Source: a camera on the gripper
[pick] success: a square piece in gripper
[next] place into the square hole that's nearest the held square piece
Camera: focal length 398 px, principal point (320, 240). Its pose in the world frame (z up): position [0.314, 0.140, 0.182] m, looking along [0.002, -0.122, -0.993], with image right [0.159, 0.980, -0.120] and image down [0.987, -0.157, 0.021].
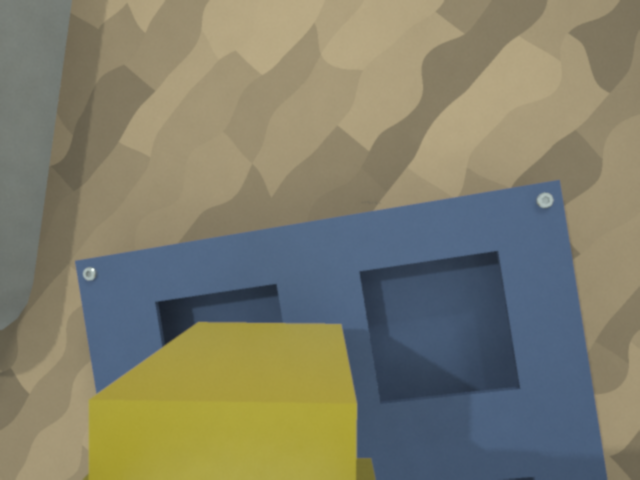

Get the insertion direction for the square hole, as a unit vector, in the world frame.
[0.00, 0.00, -1.00]

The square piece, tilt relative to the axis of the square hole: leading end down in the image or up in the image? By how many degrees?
0°

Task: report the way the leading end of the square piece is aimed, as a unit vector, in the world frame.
[-0.01, -0.11, -0.99]

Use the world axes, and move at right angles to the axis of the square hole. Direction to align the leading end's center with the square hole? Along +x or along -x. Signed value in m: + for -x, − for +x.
+0.008

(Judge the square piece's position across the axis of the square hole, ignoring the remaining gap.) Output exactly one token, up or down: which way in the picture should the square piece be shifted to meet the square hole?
up

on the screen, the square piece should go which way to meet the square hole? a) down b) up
b

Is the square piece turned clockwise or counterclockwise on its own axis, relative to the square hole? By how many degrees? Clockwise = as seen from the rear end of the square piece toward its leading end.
clockwise, 10°

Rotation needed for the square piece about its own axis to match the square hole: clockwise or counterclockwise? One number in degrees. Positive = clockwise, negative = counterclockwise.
-10

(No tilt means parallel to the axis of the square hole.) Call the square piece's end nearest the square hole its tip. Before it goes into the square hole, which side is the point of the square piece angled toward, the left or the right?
It's angled toward the left.

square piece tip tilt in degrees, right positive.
-6

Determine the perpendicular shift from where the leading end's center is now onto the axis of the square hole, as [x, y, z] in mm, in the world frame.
[-8.2, -18.6, 0.0]

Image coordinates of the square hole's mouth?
(224, 356)

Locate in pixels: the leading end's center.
(269, 394)

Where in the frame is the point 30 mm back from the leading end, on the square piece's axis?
(250, 450)

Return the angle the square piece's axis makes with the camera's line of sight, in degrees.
23°

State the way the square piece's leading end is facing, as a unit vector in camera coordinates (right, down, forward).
[0.01, -0.02, 1.00]

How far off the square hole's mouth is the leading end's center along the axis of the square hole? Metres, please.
0.017 m

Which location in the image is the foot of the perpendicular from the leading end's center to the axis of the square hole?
(204, 373)

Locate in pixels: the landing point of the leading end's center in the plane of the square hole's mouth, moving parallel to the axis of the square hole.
(281, 373)

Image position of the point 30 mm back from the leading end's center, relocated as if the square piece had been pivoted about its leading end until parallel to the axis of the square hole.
(234, 450)
